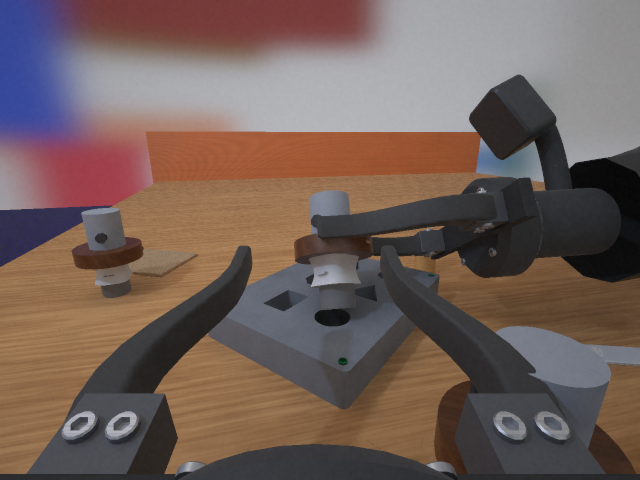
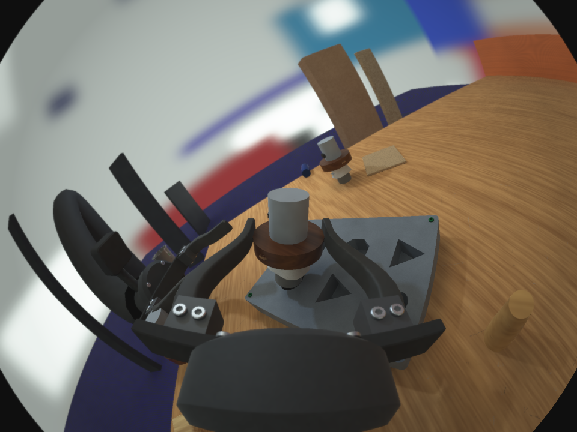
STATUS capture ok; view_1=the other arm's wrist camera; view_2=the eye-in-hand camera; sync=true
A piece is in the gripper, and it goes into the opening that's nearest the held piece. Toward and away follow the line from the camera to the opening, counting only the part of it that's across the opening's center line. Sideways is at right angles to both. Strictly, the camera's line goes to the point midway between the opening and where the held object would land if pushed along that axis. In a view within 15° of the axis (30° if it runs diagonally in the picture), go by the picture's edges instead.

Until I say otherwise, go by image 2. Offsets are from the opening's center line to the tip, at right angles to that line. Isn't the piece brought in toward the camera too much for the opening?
Yes
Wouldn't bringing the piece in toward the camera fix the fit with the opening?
No
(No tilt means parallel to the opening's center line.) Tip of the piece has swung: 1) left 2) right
1
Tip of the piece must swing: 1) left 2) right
2
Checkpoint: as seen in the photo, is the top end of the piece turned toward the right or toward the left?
right
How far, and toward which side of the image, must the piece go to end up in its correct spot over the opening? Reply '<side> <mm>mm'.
right 1.7mm
